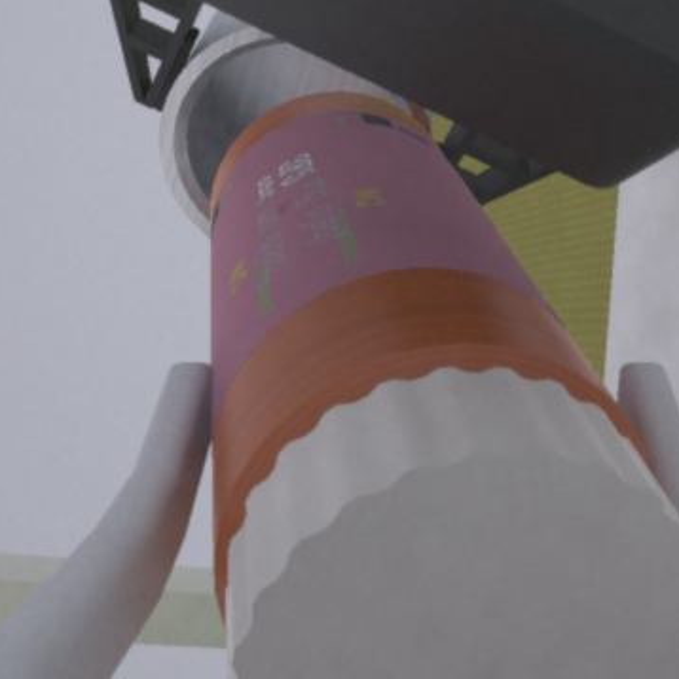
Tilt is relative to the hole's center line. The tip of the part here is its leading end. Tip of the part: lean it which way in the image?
Right
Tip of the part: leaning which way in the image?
Left
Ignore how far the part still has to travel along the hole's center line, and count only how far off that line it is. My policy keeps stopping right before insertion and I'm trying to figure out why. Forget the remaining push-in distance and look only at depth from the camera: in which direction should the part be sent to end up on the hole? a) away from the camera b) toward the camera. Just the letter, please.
a
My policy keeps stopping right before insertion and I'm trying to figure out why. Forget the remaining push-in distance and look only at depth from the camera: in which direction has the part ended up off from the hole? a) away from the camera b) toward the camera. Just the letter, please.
b
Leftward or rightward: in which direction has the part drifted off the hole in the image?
Rightward
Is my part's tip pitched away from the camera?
Yes.
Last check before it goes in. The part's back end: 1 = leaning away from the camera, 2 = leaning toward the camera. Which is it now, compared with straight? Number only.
2
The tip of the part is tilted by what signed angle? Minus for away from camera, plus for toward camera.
-9°
